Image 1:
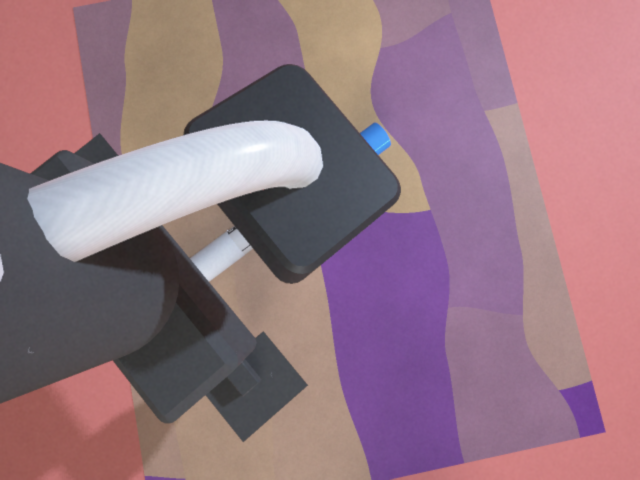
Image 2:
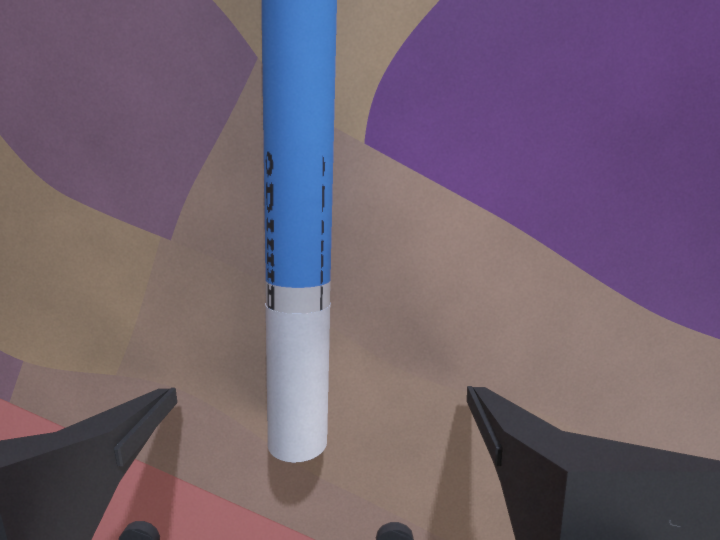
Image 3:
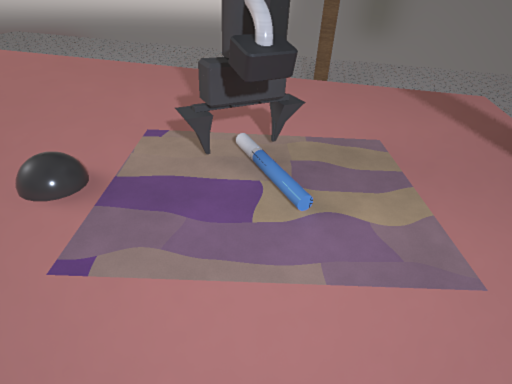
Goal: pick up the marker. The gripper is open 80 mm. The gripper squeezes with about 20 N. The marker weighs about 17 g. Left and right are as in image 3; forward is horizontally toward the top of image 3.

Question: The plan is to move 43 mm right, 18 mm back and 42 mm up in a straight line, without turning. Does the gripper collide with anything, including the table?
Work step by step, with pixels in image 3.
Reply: Path of the gripper's tip: (242, 147) to (284, 119)
Height above the table: 5 mm to 47 mm
Nothing is in the way.
Answer: No.
